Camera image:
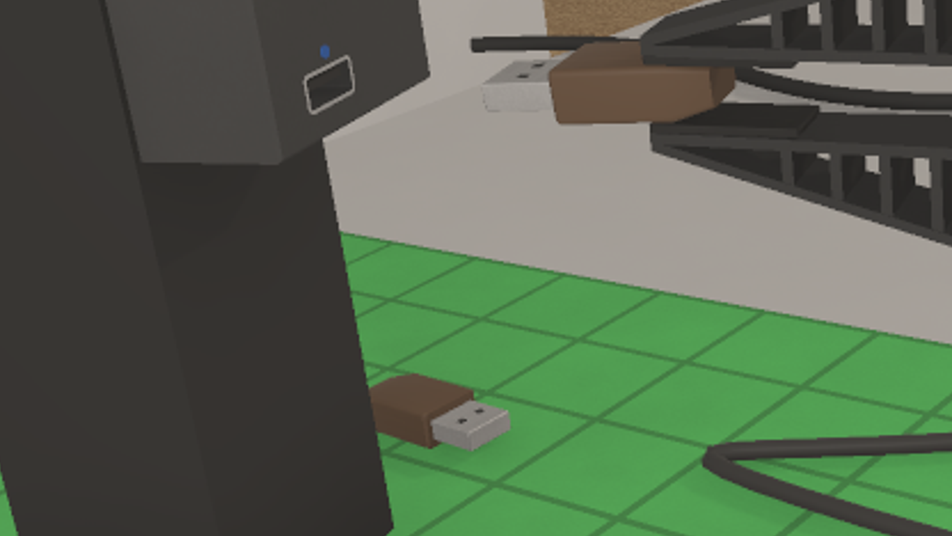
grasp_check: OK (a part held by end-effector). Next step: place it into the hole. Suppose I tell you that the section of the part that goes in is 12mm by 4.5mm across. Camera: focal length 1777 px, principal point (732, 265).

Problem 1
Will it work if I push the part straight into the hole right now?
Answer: No. Shift the part 4.1 mm to the near side. Then guide it straight in.
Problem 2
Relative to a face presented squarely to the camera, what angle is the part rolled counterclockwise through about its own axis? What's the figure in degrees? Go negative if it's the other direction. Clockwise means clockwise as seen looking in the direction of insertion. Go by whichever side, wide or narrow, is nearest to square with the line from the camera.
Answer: 17.2
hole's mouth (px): (329, 84)
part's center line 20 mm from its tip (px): (618, 81)
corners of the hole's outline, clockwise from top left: (305, 80), (347, 58), (353, 88), (311, 111)
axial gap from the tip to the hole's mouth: 27.8 mm
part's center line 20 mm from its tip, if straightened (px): (619, 86)
